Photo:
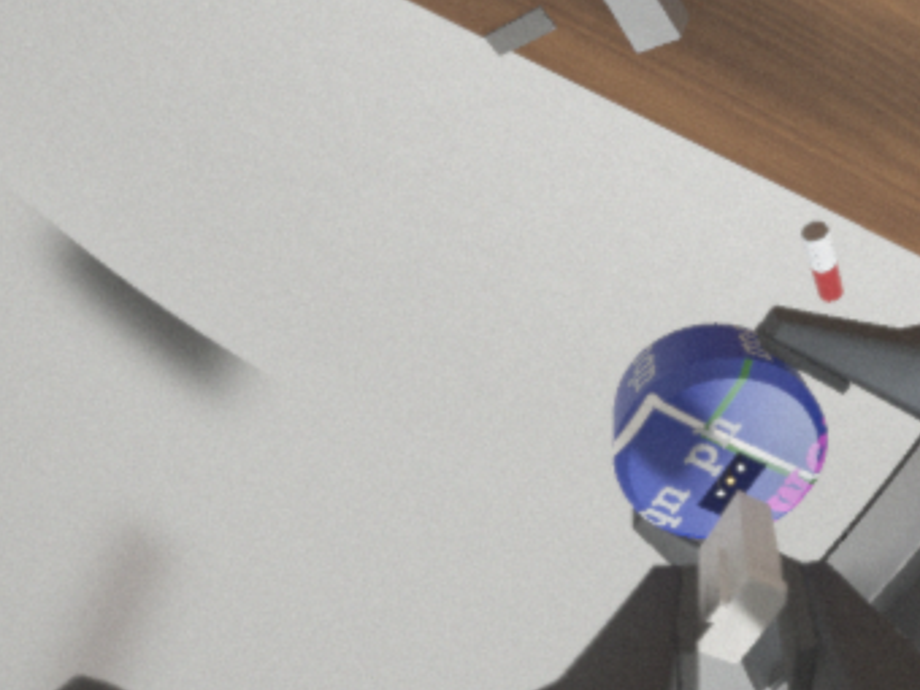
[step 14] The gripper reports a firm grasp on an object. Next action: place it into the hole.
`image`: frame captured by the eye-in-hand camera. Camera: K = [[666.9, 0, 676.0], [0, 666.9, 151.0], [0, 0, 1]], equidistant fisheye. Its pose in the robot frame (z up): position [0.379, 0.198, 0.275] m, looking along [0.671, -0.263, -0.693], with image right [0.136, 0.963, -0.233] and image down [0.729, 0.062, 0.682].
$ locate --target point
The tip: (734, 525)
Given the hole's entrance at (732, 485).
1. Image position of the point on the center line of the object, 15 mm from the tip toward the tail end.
(739, 581)
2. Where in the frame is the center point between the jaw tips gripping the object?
(739, 591)
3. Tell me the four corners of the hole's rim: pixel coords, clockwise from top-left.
(738, 450), (768, 464), (725, 518), (695, 505)
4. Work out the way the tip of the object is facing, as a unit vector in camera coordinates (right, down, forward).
[0.04, 0.01, 1.00]
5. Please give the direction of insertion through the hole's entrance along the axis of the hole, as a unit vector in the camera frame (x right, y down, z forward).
[-0.08, -0.10, 0.99]
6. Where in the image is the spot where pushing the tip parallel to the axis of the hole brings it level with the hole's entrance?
(725, 493)
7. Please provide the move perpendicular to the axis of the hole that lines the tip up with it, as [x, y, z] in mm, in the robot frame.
[-1.0, 0.9, -1.2]
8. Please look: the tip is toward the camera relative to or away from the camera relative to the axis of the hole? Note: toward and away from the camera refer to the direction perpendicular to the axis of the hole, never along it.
Away
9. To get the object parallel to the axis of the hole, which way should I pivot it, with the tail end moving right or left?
Right
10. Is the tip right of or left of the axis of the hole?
Left
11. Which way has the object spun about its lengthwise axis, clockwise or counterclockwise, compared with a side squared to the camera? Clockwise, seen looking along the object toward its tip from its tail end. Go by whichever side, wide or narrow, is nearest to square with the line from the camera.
Clockwise
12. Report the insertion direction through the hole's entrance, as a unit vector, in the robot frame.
[0.58, -0.35, -0.73]
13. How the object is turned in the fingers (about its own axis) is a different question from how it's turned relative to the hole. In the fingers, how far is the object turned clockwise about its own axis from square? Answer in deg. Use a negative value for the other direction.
28.4
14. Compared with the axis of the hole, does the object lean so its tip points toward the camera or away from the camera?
Away
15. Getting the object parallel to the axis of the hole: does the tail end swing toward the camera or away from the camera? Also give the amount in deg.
7.4° away
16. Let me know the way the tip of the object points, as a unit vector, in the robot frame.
[0.68, -0.23, -0.70]
